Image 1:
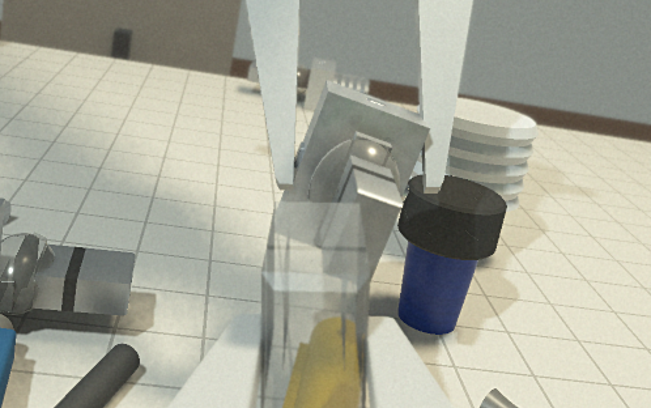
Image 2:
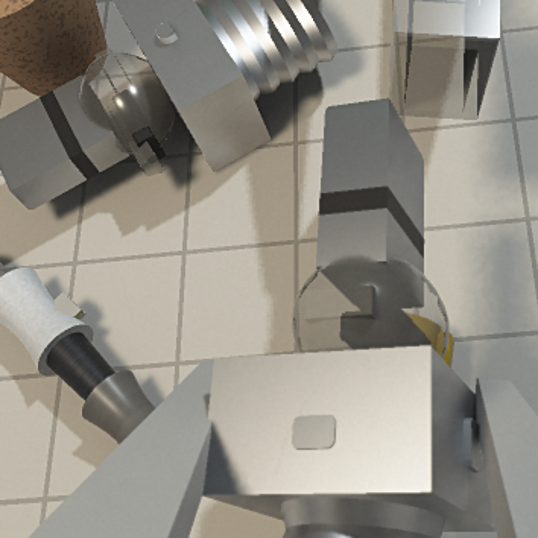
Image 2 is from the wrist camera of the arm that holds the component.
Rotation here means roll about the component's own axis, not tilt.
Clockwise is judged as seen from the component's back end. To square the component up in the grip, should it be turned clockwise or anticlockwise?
Clockwise

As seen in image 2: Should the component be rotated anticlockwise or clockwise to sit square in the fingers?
Clockwise

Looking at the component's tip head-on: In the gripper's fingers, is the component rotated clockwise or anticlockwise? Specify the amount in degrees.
Clockwise, 19°

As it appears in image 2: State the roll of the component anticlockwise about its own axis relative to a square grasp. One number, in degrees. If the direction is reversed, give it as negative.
19
